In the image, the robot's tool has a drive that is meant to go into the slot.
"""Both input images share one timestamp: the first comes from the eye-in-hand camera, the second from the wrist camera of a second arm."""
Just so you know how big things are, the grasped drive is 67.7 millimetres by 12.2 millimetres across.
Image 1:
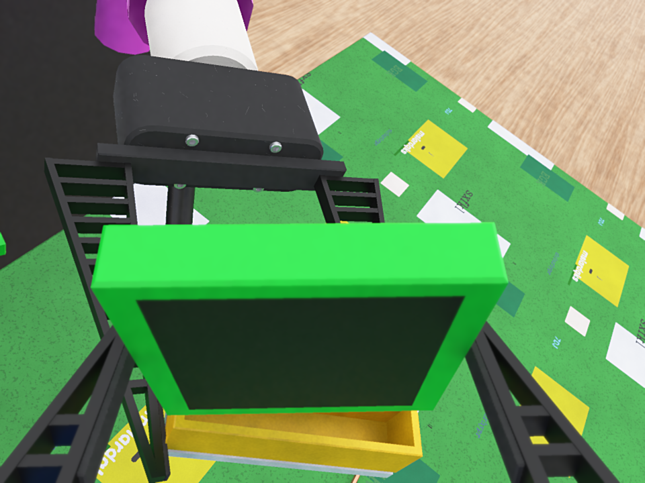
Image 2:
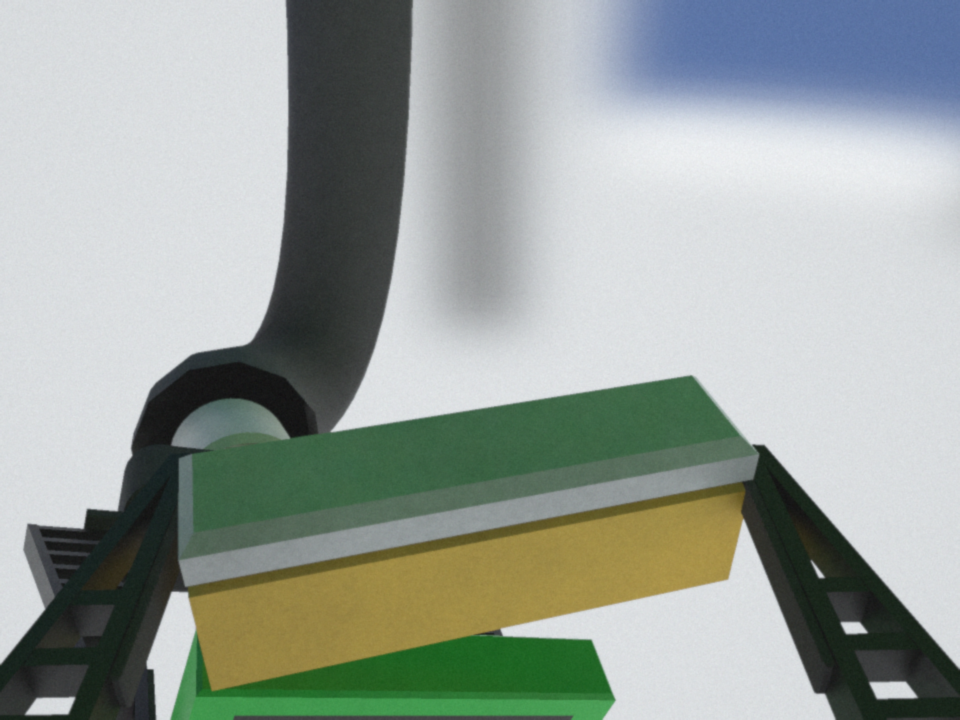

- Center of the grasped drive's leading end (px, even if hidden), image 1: (301, 390)
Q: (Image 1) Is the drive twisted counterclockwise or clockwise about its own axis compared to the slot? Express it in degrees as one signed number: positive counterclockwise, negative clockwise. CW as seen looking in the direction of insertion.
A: 2
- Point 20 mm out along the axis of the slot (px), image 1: (332, 385)
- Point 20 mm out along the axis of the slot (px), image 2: (469, 670)
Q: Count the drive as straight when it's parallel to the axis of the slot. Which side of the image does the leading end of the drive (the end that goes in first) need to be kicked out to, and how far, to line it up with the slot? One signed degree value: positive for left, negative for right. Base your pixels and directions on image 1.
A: 19°
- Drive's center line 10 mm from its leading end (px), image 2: (401, 699)
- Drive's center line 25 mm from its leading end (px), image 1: (301, 353)
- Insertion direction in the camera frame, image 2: [0.01, -0.82, -0.57]
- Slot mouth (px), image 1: (306, 411)
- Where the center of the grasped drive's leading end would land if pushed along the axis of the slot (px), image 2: (416, 586)
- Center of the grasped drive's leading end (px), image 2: (420, 661)
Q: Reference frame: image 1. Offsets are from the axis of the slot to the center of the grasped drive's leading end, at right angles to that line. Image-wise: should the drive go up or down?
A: Up
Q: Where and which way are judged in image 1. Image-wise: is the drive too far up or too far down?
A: Too far down
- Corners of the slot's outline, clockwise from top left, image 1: (190, 373), (410, 404), (414, 446), (184, 419)
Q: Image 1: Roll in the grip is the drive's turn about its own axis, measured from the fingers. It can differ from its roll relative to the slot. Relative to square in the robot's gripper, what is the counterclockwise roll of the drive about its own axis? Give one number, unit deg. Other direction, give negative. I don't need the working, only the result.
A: 0
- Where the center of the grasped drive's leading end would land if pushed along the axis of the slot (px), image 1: (280, 413)
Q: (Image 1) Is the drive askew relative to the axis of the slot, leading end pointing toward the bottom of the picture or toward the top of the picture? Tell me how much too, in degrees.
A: 3° up
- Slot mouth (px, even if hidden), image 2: (470, 584)
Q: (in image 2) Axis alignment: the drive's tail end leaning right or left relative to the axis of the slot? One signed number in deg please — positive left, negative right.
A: 19
